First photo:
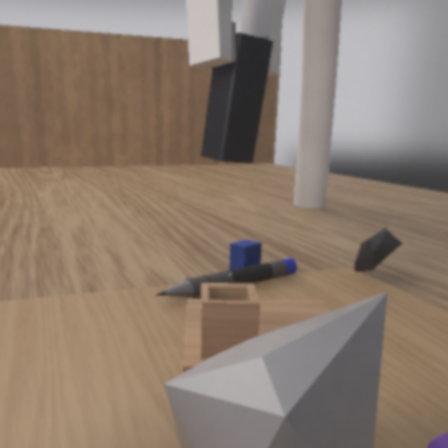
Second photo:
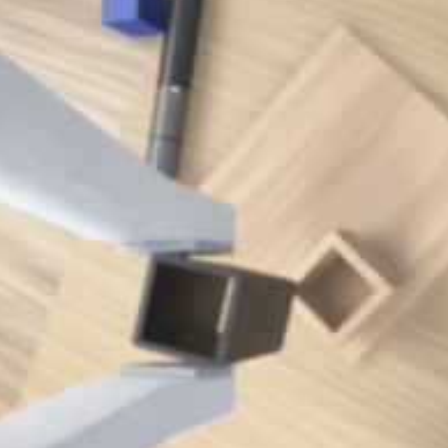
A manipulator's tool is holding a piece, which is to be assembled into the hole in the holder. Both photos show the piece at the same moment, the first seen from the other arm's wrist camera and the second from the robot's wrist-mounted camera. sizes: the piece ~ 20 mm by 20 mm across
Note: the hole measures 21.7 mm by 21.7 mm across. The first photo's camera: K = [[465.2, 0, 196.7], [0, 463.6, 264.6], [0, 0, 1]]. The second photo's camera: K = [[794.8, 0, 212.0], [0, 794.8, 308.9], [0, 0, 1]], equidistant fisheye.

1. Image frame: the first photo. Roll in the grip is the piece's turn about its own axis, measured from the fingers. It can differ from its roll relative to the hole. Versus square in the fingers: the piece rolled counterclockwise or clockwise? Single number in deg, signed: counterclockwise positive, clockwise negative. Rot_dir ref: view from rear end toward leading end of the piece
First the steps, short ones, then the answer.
Across its leading end, its midline runs from (209, 158) to (242, 161)
Square in the fingers, that would run from (212, 159) to (239, 160)
So it's rolled about 14° clockwise
=> -14
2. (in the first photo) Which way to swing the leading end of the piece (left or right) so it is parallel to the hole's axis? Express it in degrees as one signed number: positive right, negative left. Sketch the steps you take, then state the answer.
Leading end at (226, 160)
50 mm back along its center line: (242, 53)
If it were straight, that would be at (229, 52)
The difference has a component of 12.8 px right
At about 2.13 px/mm, that's 12.8 / 2.13 = 6.0 mm
Its rear end leans asin(6.0 / 50) = 7° that way, so its leading end points left
=> 7
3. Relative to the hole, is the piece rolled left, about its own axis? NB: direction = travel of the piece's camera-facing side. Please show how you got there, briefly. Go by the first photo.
Across its leading end, its midline runs from (209, 158) to (242, 161)
Matched to the hole, that would run from (206, 157) to (246, 162)
So it's rolled about 31° right
=> no
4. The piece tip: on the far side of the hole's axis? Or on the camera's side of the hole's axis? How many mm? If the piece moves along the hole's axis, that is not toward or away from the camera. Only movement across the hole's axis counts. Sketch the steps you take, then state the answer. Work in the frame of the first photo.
The first photo: leading end at (226, 160), hole at (229, 292)
The second photo: leading end at (254, 308), hole at (333, 289)
Let g be the gap along the axis, d the offset away from the first photo's camera, and s the offset to the right in the first photo
s ≈ -3.9 mm
In the first photo it looks 66.6 mm out along the axis: 0.94 g + 0.35 d = 66.6
In the second photo it looks -0.5 mm across the axis (down is positive): -0.89 d - 0.46 s = -0.5
Solving: g = 69.9 mm, d = 2.6 mm
=> far side, 2.6 mm
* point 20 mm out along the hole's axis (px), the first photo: (230, 257)
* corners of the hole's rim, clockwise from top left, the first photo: (208, 285), (247, 286), (251, 300), (209, 299)
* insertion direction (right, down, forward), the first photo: [-0.01, 0.96, 0.29]
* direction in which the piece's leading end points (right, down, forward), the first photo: [-0.13, 0.95, 0.30]
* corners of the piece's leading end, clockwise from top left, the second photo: (228, 264), (298, 280), (281, 353), (211, 335)
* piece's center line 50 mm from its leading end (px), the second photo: (195, 309)
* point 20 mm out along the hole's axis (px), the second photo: (318, 293)
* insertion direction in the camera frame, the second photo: [0.38, -0.09, 0.92]
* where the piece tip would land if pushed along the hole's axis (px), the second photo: (320, 291)
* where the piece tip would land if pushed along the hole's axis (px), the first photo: (222, 290)
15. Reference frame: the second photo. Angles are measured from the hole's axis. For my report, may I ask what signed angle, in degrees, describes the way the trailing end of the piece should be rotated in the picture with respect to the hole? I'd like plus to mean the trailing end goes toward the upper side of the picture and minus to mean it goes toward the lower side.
-5°
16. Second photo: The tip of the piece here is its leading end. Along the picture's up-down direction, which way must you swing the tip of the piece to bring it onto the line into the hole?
Upward
